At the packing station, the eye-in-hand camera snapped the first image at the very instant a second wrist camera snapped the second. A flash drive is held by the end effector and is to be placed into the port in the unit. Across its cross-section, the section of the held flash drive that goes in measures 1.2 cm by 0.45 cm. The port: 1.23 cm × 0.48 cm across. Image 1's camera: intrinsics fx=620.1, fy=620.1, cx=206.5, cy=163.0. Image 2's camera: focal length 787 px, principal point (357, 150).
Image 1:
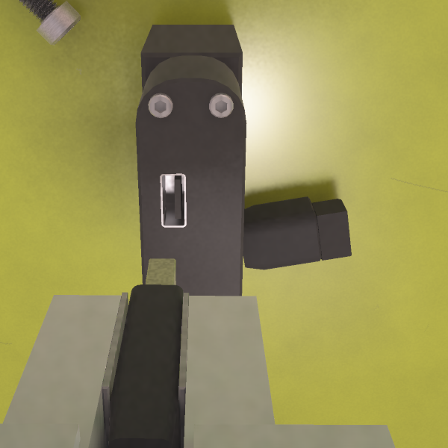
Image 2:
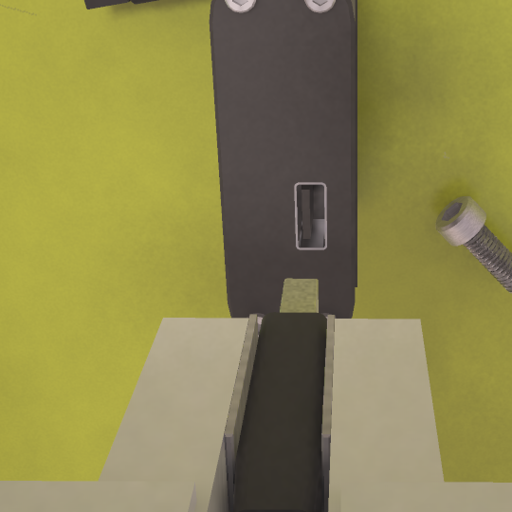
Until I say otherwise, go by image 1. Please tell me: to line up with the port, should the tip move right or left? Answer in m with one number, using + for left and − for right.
-0.0005
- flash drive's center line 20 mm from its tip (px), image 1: (154, 365)
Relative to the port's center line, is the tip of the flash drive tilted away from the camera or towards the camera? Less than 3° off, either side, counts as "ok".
ok
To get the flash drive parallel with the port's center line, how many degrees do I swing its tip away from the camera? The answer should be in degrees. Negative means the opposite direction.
-1
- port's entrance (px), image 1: (173, 200)
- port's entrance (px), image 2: (310, 216)
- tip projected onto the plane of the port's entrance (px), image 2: (314, 212)
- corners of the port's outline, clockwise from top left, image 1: (161, 175), (184, 175), (184, 225), (163, 225)
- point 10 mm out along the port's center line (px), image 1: (171, 221)
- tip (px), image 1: (163, 288)
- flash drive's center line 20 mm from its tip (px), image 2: (291, 415)
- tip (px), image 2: (301, 316)
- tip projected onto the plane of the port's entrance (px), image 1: (171, 204)
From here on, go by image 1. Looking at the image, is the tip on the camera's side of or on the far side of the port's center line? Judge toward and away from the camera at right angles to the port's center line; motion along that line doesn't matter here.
far side
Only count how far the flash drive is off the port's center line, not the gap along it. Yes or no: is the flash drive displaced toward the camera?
No
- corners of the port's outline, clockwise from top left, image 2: (296, 184), (324, 184), (325, 247), (298, 247)
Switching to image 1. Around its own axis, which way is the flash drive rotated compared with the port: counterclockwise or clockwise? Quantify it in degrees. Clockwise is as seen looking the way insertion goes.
1° clockwise
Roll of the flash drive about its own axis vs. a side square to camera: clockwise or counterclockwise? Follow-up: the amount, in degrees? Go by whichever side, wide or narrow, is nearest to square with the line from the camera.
6° counterclockwise
